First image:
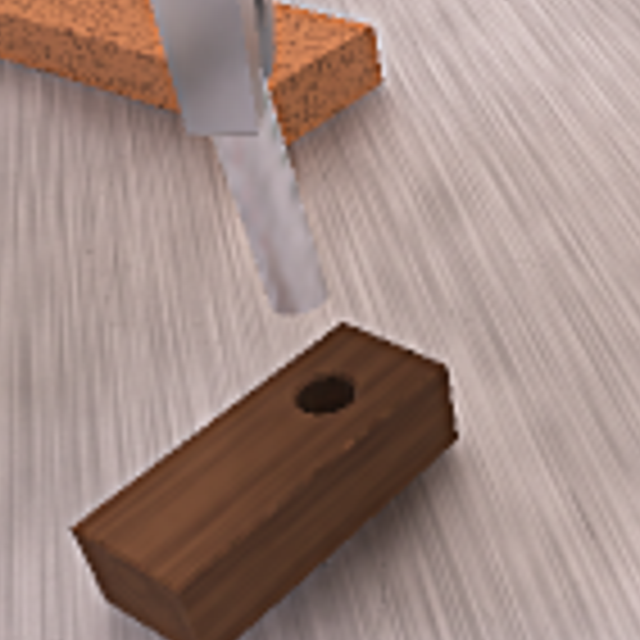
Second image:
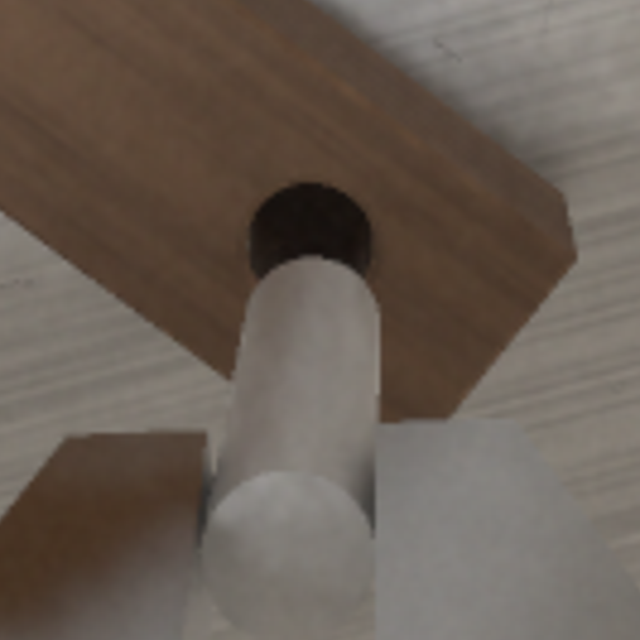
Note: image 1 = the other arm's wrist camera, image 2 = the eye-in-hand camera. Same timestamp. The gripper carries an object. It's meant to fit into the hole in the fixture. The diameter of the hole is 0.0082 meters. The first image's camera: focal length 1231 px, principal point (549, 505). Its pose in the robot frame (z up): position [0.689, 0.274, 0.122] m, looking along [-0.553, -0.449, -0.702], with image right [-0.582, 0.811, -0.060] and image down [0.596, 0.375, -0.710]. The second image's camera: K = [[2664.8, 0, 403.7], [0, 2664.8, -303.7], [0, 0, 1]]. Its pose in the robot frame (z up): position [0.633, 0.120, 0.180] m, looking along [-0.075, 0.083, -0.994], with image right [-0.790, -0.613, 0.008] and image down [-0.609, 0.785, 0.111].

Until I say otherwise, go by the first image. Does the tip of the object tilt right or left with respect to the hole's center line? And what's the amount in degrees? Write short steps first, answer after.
Tip at (299, 297)
20 mm back along its center line: (255, 160)
If it were straight, that would be at (265, 159)
The difference has a component of 10.5 px left
At about 8.49 px/mm, that's 10.5 / 8.49 = 1.2 mm
Its rear end leans asin(1.2 / 20) = 3° that way, so its tip points right
Final answer: Right, 3°
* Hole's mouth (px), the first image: (325, 392)
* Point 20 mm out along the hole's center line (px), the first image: (295, 271)
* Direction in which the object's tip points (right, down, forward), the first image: [0.12, 0.70, 0.70]
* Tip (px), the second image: (312, 324)
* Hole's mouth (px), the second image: (309, 247)
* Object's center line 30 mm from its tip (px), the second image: (293, 505)
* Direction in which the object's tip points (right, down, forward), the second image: [-0.01, -0.05, 1.00]
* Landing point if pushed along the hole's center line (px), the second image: (318, 240)
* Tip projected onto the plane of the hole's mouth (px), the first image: (322, 389)
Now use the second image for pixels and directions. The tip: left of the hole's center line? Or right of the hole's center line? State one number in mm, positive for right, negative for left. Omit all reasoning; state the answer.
0.5
